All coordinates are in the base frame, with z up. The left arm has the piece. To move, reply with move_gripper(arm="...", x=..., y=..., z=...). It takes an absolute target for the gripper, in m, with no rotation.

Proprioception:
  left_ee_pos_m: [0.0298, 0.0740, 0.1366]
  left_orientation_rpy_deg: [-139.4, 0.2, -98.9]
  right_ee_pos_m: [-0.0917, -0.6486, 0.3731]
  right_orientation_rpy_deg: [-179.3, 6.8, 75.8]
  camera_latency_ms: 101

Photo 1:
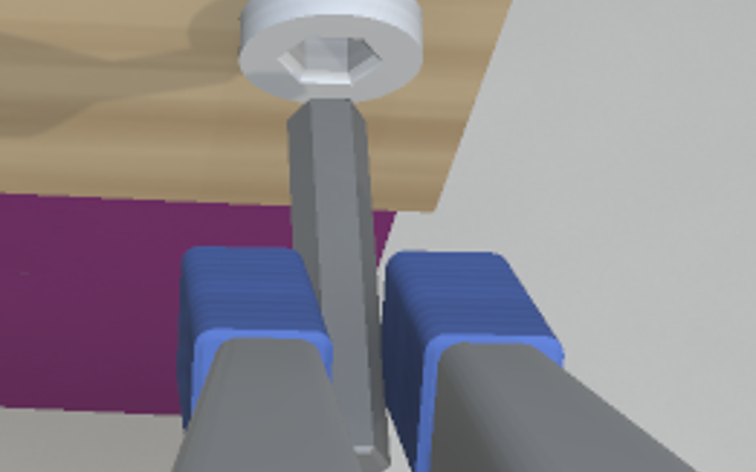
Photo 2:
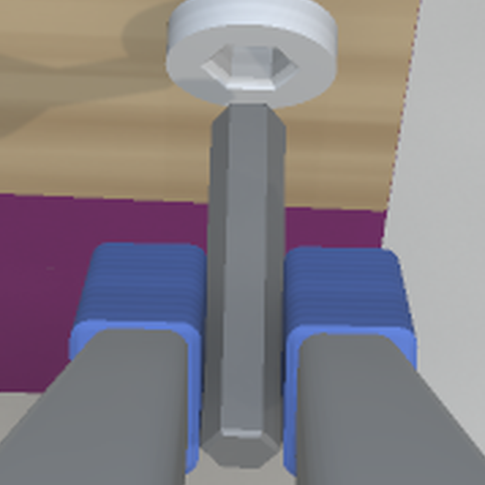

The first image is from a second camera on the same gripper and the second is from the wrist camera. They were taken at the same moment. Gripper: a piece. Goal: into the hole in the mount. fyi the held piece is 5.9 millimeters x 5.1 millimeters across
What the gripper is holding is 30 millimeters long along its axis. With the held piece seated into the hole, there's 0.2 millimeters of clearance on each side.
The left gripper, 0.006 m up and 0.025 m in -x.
move_gripper(arm="left", x=0.0048, y=0.0740, z=0.1426)
